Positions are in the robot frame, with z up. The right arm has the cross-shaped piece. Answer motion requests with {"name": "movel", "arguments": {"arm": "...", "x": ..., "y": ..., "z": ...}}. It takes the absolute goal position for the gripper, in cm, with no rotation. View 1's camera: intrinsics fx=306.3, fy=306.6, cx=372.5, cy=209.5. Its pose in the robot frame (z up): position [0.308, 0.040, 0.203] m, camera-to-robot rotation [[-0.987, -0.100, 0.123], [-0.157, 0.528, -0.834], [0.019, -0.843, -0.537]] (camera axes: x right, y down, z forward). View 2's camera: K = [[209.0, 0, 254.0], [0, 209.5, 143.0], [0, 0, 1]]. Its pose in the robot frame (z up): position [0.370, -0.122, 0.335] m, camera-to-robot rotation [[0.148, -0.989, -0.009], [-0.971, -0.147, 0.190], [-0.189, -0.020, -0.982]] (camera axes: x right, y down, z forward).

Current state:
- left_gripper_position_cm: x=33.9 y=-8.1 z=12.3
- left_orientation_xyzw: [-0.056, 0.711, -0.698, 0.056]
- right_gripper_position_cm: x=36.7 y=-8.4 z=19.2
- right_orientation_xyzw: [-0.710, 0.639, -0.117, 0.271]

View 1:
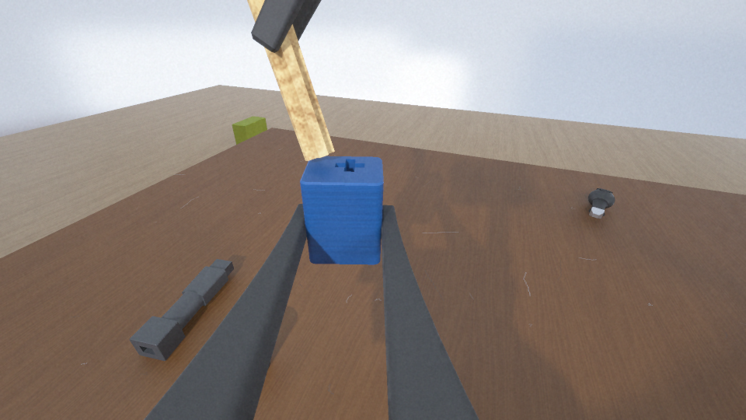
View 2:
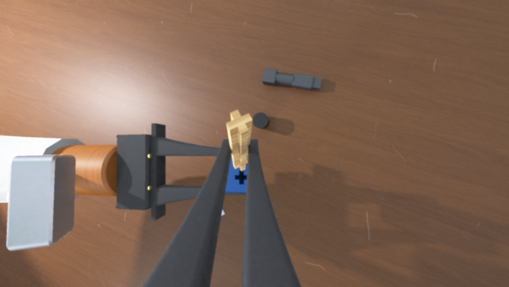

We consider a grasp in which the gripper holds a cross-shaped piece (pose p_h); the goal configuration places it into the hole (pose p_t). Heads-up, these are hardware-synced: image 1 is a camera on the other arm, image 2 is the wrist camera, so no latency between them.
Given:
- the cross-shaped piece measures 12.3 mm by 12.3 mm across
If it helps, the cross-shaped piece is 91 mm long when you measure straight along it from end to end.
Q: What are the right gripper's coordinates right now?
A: x=36.7 y=-8.4 z=19.2
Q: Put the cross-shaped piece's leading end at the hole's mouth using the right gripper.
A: {"name": "movel", "arguments": {"arm": "right", "x": 35.5, "y": -8.6, "z": 18.8}}
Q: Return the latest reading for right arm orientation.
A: [-0.710, 0.639, -0.117, 0.271]
